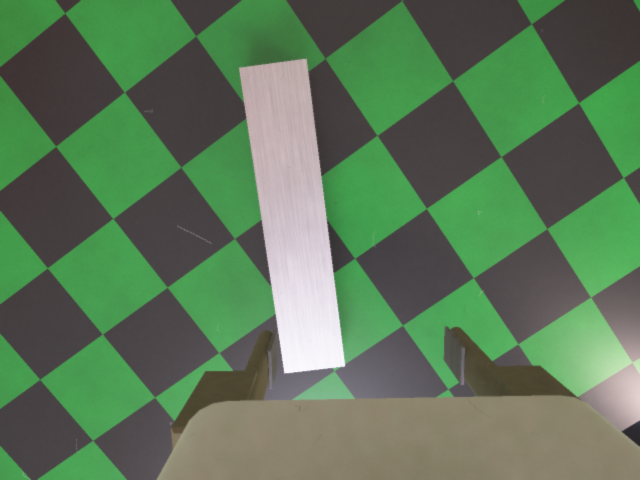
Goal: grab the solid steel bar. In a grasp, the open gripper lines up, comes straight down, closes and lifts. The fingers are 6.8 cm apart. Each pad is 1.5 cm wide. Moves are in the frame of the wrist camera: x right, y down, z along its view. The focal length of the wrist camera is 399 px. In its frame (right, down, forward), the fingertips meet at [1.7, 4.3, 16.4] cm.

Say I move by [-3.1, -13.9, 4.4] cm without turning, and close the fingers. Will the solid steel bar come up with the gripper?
No

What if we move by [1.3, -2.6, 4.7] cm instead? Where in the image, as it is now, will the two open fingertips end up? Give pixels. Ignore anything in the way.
[311, 273] and [440, 271]

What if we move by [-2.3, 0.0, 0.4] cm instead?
[224, 343] and [385, 340]

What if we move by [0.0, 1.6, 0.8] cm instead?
[279, 377] and [437, 375]

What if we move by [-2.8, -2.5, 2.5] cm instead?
[224, 278] and [368, 275]

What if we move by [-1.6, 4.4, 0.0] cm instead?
[239, 452] and [405, 450]

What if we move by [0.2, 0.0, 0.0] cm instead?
[282, 346] and [448, 343]

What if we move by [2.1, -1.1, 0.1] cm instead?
[330, 318] and [494, 315]
